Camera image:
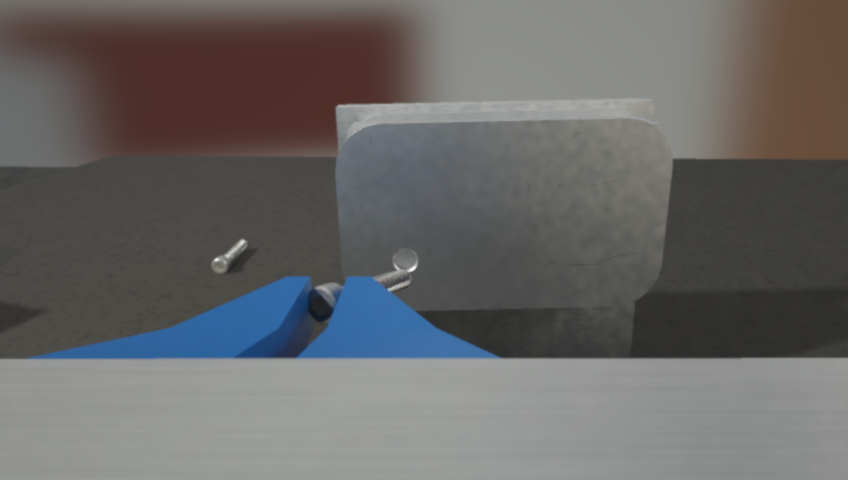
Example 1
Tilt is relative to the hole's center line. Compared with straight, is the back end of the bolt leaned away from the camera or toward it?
Toward the camera

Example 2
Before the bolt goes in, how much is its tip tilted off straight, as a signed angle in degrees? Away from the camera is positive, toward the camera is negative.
+9°

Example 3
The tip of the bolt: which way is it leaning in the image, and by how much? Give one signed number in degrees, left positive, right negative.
-31°

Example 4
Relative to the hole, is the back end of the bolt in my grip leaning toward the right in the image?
No

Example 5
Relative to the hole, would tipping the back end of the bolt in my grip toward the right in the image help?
Yes

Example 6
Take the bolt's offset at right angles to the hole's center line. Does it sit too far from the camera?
No.

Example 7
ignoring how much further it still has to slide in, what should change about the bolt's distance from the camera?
make it farther
